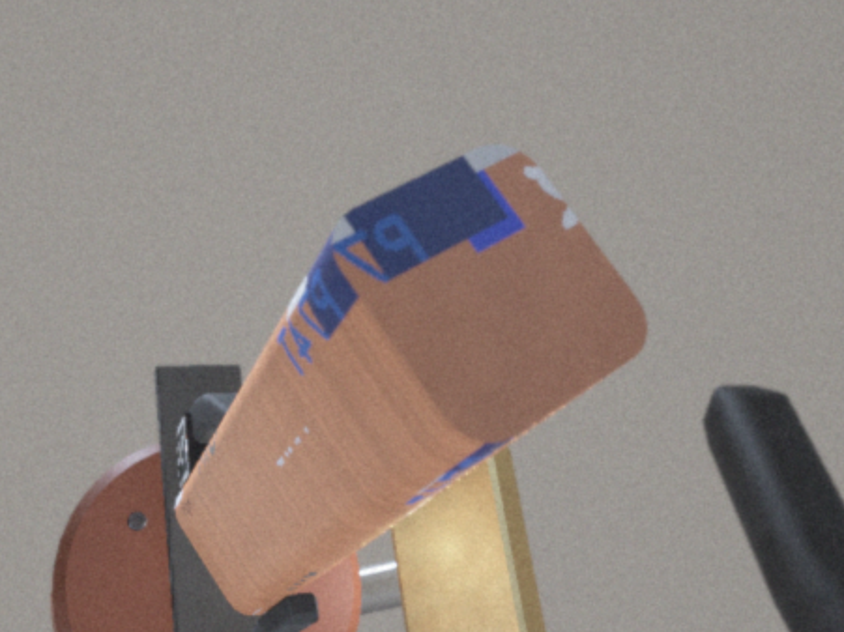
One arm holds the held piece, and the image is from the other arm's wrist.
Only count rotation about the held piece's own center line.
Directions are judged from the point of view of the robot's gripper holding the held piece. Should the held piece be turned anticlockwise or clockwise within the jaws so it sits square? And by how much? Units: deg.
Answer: 27.7 degrees anticlockwise
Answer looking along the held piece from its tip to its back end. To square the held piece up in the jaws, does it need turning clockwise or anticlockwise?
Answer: Clockwise
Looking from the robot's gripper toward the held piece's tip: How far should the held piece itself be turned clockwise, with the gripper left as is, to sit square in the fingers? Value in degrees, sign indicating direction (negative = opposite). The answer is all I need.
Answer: -27.7
